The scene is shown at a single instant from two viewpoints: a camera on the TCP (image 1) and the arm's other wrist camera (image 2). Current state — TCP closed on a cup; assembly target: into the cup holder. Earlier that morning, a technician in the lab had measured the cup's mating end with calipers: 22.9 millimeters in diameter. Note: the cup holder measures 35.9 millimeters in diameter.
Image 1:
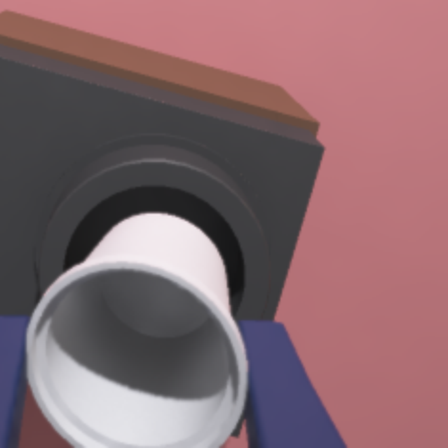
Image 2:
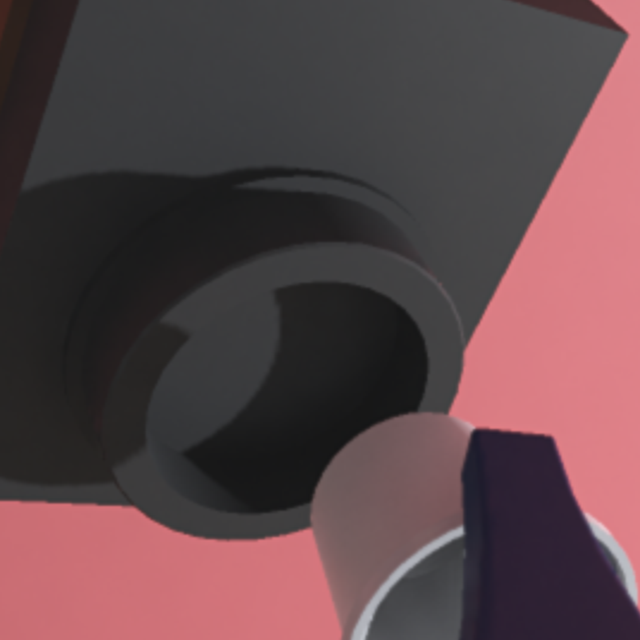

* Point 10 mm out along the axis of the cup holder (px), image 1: [155, 299]
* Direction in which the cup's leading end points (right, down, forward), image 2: [-0.31, -0.45, 0.84]
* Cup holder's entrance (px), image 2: [291, 404]
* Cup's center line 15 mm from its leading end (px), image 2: [455, 579]
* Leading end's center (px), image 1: [159, 277]
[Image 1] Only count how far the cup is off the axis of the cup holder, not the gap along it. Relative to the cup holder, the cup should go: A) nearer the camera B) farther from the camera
B
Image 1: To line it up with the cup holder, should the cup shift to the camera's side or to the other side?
the other side
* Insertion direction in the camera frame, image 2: [-0.35, -0.60, 0.72]
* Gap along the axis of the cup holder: 18.3 mm
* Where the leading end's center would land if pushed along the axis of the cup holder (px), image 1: [156, 236]
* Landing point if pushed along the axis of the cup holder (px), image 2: [351, 398]
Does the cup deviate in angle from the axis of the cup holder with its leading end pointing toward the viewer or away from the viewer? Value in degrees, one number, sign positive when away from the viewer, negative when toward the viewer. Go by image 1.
-3
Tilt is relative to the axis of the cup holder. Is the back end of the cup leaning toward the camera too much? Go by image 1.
No
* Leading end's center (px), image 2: [407, 500]
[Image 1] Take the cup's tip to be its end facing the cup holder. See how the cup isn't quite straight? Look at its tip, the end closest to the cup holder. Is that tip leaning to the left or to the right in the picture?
Right
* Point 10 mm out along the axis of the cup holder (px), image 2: [318, 458]
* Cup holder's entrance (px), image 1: [153, 275]
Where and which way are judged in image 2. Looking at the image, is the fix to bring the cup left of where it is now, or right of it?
The fix is to bring it left.
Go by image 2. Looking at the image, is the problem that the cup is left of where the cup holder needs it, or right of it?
It's right of it.
